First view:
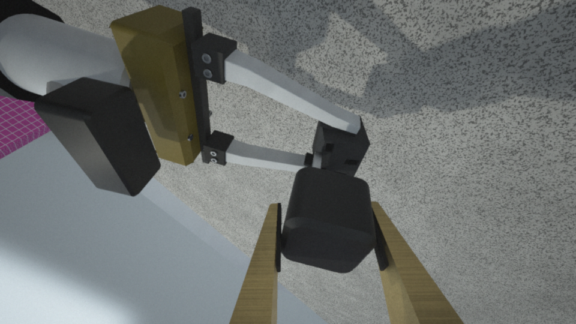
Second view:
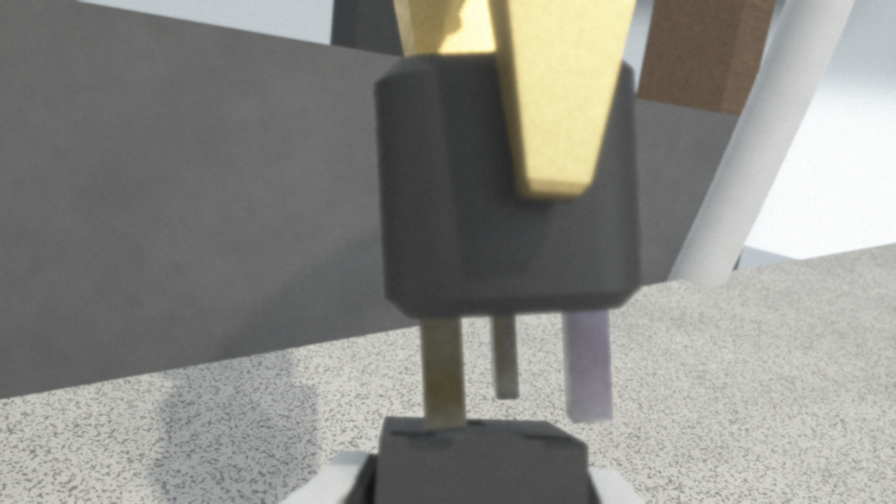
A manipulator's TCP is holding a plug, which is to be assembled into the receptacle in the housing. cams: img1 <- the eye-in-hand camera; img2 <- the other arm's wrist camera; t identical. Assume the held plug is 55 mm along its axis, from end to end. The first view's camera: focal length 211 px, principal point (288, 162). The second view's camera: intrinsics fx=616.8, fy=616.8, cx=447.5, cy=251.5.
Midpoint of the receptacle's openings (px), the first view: (340, 161)
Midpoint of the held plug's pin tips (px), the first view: (327, 171)
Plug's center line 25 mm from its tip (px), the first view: (325, 201)
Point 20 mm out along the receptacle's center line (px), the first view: (344, 187)
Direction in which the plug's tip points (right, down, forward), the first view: [0.18, -0.64, 0.74]
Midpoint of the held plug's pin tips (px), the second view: (510, 406)
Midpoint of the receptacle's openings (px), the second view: (474, 427)
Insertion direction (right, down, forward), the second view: [-0.04, 0.99, -0.14]
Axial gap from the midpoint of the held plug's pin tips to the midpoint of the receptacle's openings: 4.6 mm
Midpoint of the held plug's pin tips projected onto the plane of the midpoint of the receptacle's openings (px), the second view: (509, 434)
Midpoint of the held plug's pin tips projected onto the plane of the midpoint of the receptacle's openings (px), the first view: (327, 166)
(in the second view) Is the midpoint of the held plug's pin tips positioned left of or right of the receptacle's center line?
Right
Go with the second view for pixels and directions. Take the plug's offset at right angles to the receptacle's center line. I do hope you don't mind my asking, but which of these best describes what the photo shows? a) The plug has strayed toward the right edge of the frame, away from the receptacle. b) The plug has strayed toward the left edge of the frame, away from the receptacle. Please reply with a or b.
a
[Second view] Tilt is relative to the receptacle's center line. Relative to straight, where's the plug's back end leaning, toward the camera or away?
It's leaning toward the camera.
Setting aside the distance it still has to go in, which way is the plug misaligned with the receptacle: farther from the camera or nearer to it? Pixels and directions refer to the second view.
Nearer
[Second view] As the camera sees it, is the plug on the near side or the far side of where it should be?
the near side
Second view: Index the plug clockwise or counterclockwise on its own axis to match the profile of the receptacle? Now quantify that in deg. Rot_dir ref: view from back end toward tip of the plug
3.2° counterclockwise
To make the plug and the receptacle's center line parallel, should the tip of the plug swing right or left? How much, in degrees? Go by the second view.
4.2° left
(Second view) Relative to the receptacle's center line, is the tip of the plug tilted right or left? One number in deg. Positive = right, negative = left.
+4.2
